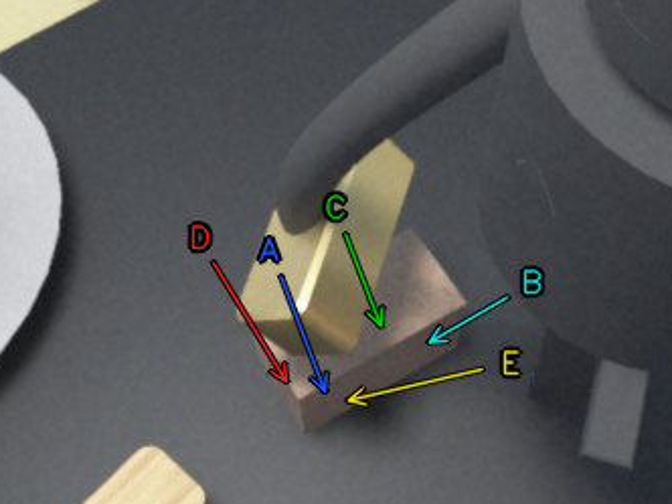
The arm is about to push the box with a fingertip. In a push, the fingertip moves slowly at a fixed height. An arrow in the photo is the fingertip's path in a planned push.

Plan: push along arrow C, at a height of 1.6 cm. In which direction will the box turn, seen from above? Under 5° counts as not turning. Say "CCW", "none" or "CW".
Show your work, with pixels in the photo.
The push goes from (345, 234) to (380, 325).
In the photo, it goes mostly down.
The center of mass is at (357, 331).
The push's line passes right of the center of mass.
Pushing down, right of the center of mass, turns it clockwise.
Answer: CW
